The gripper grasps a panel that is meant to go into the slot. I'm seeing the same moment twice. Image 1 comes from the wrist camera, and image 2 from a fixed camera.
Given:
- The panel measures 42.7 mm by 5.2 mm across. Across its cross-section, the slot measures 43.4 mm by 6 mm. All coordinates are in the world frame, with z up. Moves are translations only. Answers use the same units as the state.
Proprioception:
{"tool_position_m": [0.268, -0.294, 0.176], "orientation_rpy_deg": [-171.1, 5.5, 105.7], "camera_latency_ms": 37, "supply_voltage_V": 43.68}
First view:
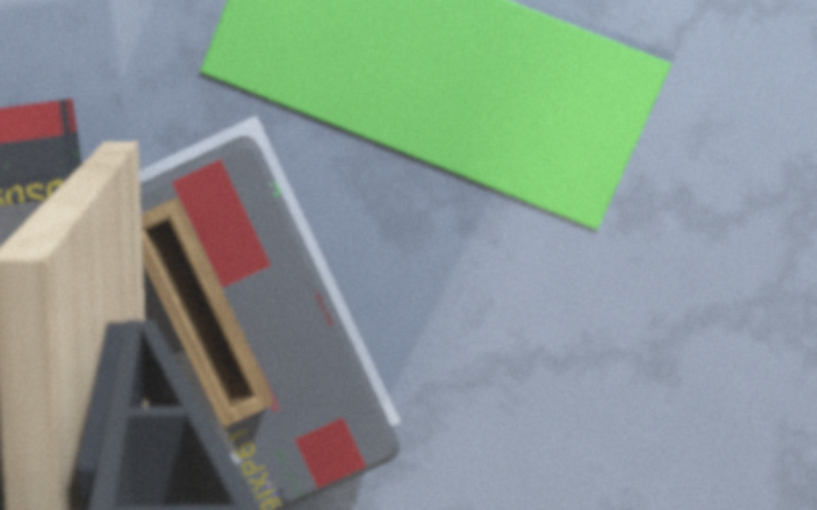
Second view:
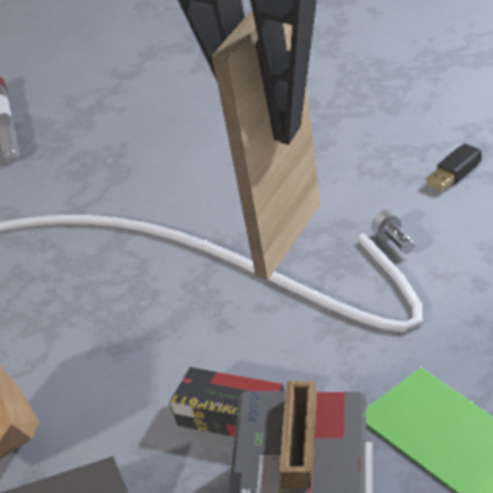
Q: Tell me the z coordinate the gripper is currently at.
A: 0.176
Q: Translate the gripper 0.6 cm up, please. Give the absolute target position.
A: [0.268, -0.294, 0.182]
